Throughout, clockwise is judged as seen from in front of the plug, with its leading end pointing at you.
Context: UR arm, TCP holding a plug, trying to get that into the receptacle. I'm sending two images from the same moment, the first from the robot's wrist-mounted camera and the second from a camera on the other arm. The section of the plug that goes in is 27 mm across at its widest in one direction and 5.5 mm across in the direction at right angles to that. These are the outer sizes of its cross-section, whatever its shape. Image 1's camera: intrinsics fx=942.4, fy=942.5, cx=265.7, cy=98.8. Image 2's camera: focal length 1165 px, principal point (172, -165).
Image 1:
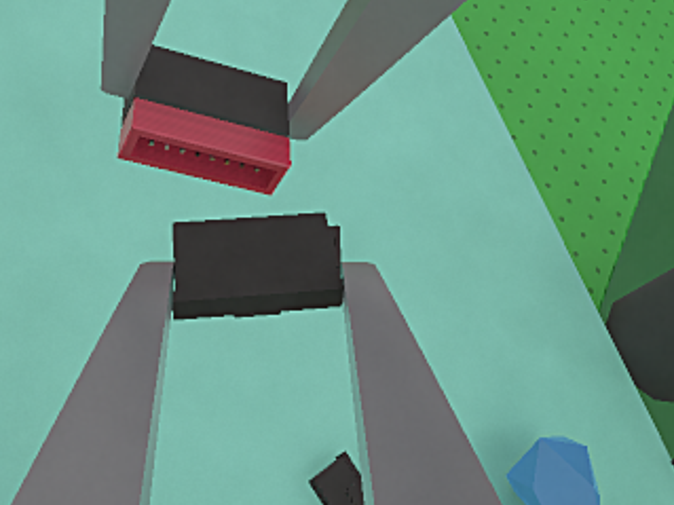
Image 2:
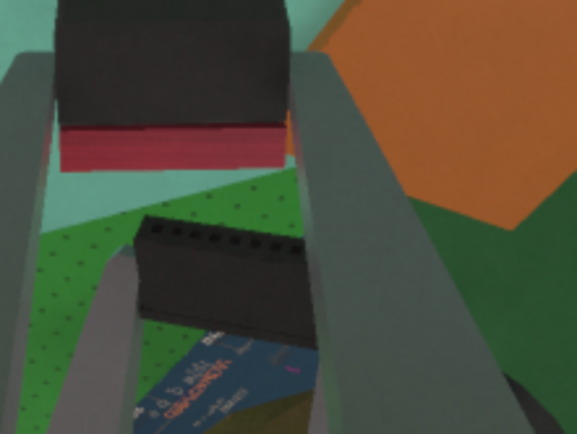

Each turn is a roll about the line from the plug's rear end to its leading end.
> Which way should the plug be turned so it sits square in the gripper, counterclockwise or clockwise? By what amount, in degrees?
Clockwise, 3°
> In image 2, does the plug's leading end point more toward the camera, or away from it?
Toward
